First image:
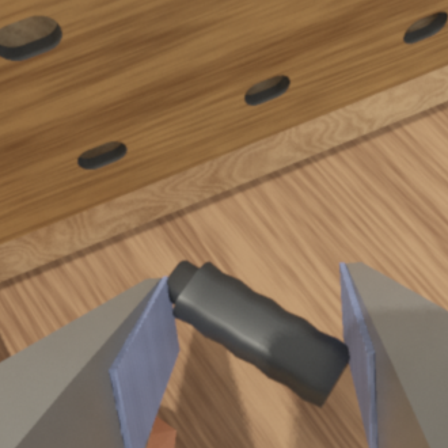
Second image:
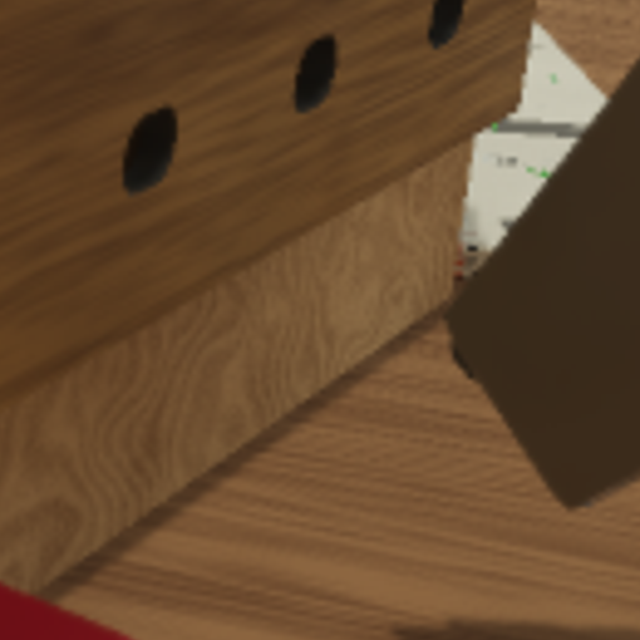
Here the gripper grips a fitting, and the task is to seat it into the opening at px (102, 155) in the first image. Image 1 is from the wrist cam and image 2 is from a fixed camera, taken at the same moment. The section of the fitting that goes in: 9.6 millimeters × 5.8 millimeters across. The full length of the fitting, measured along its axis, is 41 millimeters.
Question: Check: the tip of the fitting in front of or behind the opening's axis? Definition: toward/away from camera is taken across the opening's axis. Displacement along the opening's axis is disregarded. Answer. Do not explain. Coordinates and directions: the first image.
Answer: behind
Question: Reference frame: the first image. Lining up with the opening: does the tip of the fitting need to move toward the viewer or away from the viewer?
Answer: toward
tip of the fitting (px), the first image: (173, 277)
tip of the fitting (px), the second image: (467, 339)
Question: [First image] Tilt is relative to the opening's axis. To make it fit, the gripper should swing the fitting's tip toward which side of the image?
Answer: Right
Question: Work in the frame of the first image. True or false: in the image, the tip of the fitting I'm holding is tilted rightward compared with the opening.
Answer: False
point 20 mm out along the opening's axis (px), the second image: (379, 197)
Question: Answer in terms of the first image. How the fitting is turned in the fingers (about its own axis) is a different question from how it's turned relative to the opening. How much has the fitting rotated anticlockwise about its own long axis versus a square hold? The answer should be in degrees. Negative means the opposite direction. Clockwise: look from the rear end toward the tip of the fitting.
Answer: -1
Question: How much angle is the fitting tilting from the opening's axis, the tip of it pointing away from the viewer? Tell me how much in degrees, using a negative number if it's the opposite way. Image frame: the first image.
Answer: 4
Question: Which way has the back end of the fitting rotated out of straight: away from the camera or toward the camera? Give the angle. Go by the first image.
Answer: Toward the camera, 4°
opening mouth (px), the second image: (150, 150)
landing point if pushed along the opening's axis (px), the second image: (154, 266)
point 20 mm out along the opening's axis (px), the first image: (130, 233)
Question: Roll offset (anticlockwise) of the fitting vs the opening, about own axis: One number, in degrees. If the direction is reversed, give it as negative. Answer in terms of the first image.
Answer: 0
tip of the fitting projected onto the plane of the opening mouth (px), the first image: (135, 176)
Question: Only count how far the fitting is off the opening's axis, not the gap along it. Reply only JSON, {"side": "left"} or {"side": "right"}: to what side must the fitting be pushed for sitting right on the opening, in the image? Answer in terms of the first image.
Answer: {"side": "left"}
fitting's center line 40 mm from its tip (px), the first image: (334, 377)
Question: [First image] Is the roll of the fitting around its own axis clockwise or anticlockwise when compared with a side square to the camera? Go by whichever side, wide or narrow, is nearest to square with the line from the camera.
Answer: clockwise
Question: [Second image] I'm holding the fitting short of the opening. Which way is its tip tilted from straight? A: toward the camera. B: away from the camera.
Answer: A
